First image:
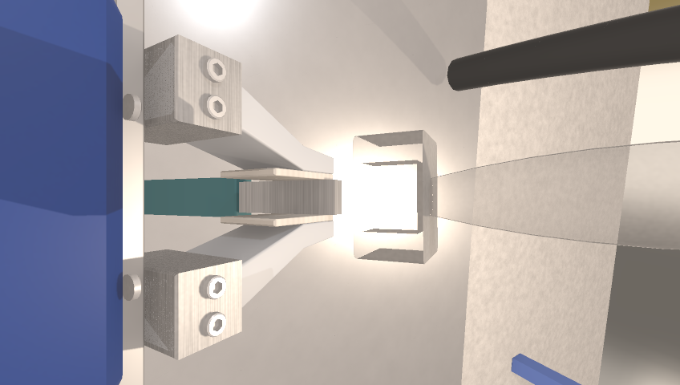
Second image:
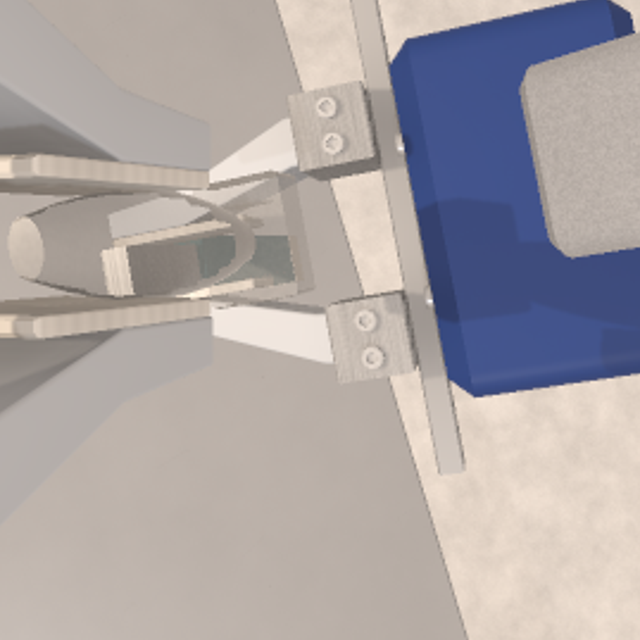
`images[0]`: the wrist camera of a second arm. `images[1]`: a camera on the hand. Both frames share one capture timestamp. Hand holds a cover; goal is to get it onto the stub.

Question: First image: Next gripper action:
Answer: Shift the cover 44.6 mm away from the viewer. Then slide it straight on.
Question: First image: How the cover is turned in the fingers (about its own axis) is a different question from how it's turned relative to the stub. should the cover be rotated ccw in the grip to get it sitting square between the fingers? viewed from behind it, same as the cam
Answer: no
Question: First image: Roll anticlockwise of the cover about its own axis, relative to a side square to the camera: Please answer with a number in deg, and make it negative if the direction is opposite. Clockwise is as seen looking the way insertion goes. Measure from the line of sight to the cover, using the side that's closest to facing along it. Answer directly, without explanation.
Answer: 0
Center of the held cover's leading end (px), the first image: (367,197)
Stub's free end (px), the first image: (338,197)
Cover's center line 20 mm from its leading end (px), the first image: (476,196)
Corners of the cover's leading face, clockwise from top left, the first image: (352,135), (379,147), (380,247), (352,259)
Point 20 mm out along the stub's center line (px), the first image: (392,197)
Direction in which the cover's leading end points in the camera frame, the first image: [-0.91, 0.01, 0.42]
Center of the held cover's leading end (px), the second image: (265,239)
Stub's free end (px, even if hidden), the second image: (117,275)
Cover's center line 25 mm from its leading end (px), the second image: (219,241)
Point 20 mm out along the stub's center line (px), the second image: (75,278)
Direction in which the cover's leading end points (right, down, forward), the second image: [0.32, 0.00, 0.95]
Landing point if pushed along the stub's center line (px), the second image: (303,239)
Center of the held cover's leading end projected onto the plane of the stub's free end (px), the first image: (258,197)
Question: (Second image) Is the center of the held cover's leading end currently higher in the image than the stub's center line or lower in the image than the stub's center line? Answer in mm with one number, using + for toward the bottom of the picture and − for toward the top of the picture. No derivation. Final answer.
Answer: -5.4
